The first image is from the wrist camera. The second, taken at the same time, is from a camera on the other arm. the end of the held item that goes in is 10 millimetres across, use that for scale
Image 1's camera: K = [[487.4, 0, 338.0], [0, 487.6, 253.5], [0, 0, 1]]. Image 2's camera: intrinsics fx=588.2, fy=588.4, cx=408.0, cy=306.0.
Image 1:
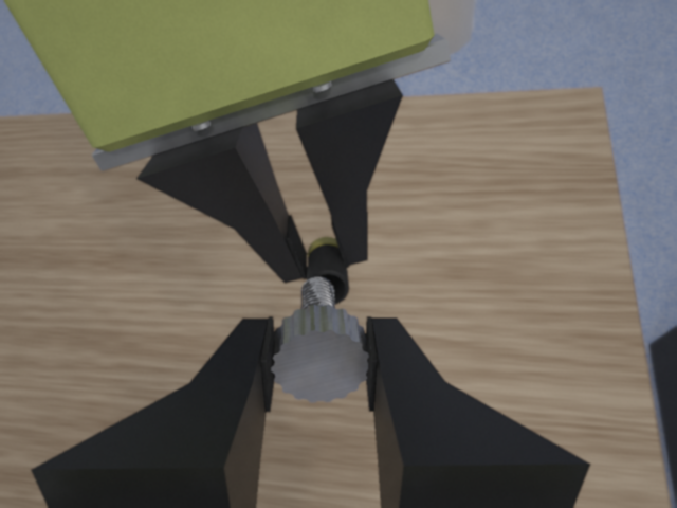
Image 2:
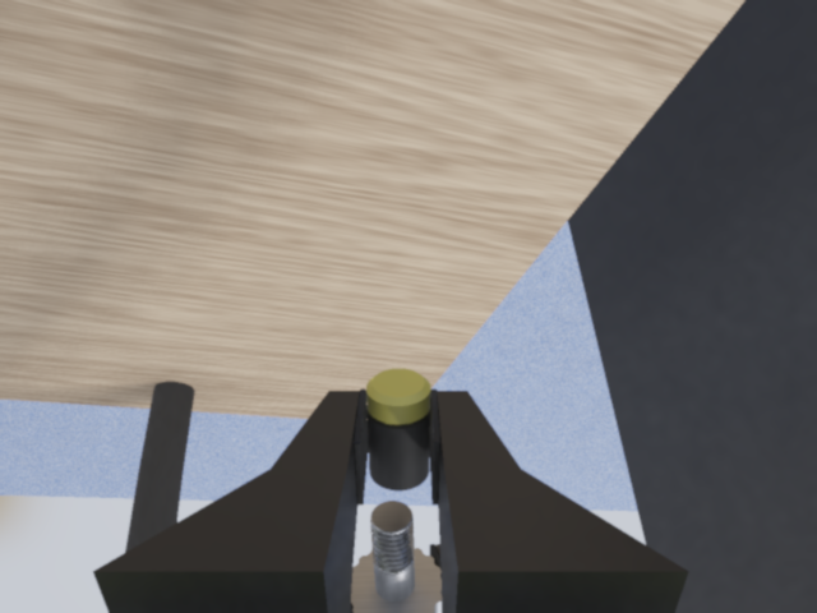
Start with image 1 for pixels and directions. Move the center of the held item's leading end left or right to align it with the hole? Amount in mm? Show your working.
Tip at x=317, y=290, hole at x=327, y=289
Gap along the axis ≈ 7.8 mm
Pushed straight in, it lands at x=317, y=275
Its miss has a component of 10.6 px left
Scale that way ≈ 3.17 px/mm
Offset = 10.6 / 3.17 = 3.3 mm
Answer: Right, 3.3 mm
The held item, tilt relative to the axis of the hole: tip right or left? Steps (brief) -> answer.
Tip at x=317, y=290
30 mm back along its center line: x=320, y=361
If it were straight, that would be at x=317, y=359
The difference has a component of 3.7 px right
At about 4.07 px/mm, that's 3.7 / 4.07 = 0.9 mm
Its rear end leans asin(0.9 / 30) = 2° that way, so its tip points left
Answer: Left
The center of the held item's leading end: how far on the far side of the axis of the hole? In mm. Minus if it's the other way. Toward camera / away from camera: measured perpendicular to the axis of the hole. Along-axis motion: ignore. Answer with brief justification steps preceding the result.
Image 1: tip at x=317, y=290, hole at x=327, y=289
Image 2: tip at x=391, y=515, hole at x=399, y=470
Let g be the gap along the axis, d the offset away from image 1's camera, and s the offset to the right in image 1
s ≈ -3.3 mm
In image 1 it looks 0.1 mm out along the axis: 0.56 g + 0.83 d + 0.02 s = 0.1
In image 2 it looks 9.7 mm out along the axis: 0.75 g - 0.63 d - 0.18 s = 9.7
Solving: g = 7.9 mm, d = -5.1 mm
Answer: -5.1
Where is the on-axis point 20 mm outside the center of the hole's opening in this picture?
x=329, y=329
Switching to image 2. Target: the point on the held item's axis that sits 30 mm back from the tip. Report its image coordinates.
x=396, y=603
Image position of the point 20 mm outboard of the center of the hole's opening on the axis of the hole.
x=400, y=535
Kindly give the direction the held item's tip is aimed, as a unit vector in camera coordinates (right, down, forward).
[-0.02, -0.89, -0.46]
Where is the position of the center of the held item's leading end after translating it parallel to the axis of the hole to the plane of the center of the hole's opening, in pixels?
x=391, y=489
